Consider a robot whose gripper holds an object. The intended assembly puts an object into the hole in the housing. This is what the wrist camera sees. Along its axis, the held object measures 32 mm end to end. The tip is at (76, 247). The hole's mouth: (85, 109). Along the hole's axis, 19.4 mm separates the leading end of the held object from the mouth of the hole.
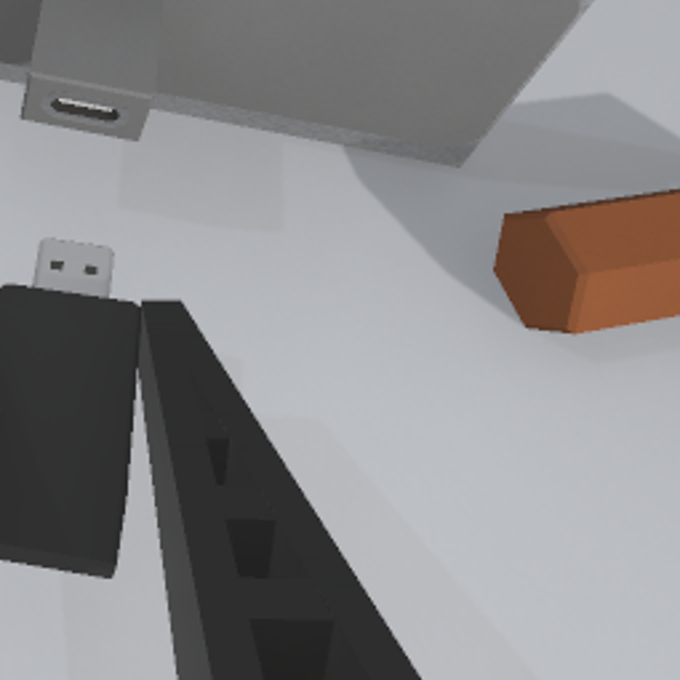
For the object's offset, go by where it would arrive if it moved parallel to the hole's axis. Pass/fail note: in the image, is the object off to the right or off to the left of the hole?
Off to the right
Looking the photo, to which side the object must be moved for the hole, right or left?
Left
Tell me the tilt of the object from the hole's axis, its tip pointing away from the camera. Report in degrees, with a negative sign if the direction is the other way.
0
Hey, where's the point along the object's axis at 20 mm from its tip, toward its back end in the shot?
(53, 423)
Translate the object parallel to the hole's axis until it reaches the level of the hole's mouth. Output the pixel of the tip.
(94, 110)
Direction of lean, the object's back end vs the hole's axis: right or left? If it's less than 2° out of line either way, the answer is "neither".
neither
